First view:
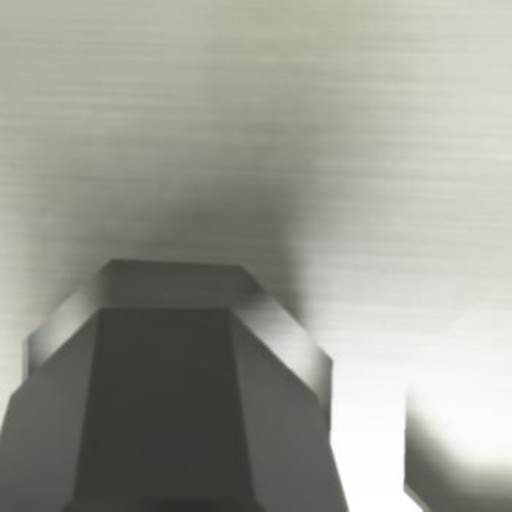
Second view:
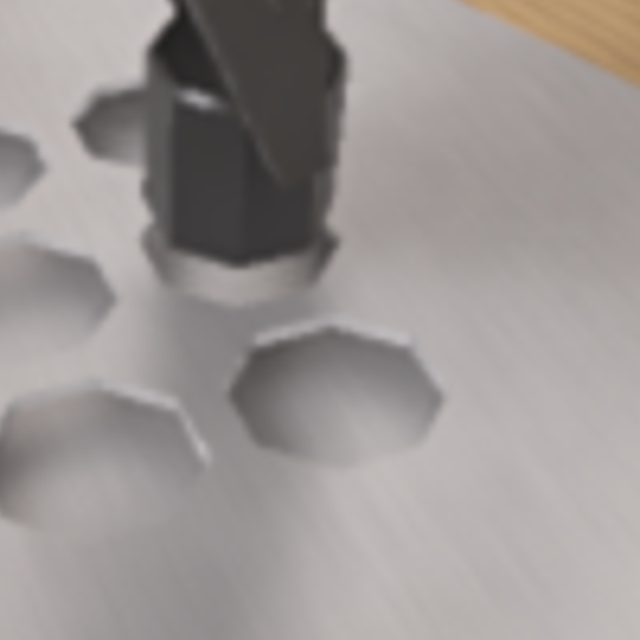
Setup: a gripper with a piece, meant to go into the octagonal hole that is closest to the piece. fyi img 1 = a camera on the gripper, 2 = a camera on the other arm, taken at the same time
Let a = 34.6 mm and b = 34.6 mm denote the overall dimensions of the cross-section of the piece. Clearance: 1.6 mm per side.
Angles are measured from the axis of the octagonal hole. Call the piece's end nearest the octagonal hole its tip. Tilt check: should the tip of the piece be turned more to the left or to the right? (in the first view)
right
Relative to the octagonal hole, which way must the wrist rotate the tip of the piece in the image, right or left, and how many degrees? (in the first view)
Right, 6 degrees
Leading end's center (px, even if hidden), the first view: [163, 450]
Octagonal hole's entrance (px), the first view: [174, 413]
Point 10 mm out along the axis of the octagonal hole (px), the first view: [165, 457]
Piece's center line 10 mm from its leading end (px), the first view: [163, 501]
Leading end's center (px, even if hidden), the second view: [237, 207]
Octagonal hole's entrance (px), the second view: [239, 240]
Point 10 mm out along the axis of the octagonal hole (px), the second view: [239, 200]
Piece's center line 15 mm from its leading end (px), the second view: [241, 149]
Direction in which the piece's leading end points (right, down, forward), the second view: [-0.06, 0.73, 0.68]
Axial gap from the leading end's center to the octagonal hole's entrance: 0.81 cm
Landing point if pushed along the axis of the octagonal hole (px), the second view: [237, 239]
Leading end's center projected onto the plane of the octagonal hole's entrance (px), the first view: [171, 414]
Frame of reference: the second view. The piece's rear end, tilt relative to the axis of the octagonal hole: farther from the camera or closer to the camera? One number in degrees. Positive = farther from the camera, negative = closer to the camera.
-6
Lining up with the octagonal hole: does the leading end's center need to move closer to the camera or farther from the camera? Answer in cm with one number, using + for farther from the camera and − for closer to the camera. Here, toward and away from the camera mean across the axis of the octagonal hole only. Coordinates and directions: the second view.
-0.03
